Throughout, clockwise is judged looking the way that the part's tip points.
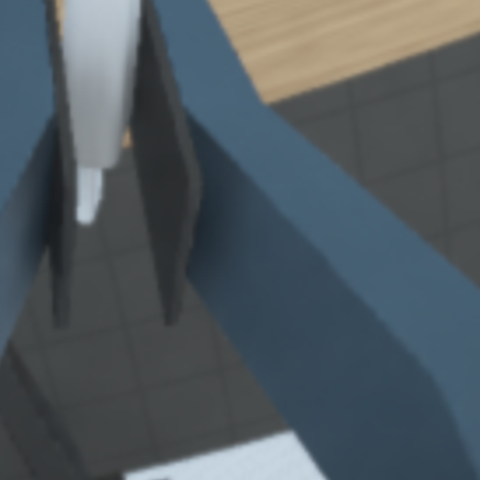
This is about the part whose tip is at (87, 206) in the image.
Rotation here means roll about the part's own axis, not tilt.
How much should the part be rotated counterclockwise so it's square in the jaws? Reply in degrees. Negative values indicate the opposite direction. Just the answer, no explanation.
16
